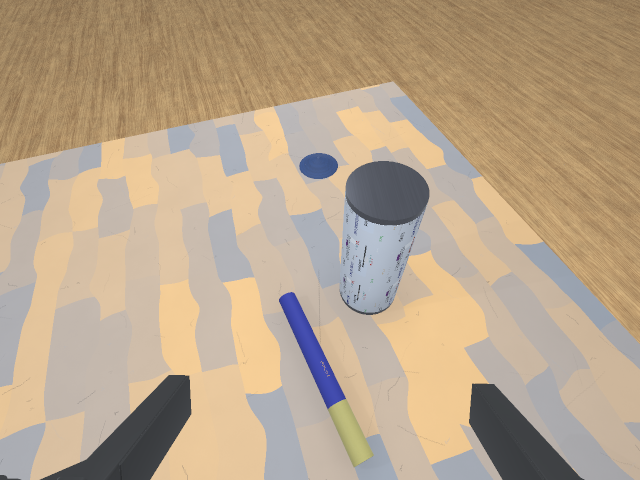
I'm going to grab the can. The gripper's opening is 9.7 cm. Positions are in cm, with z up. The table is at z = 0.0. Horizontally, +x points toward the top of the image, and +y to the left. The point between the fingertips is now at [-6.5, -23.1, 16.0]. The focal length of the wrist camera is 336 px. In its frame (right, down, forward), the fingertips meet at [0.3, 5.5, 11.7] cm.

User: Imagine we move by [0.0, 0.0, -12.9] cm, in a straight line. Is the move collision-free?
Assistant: Yes.

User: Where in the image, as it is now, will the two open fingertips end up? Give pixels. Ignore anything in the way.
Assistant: [254, 439] and [402, 444]

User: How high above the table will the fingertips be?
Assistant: 3.1 cm

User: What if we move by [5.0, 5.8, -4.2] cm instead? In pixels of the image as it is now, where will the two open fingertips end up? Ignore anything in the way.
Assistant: [131, 313] and [309, 317]

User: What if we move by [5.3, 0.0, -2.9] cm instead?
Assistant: [232, 296] and [422, 300]
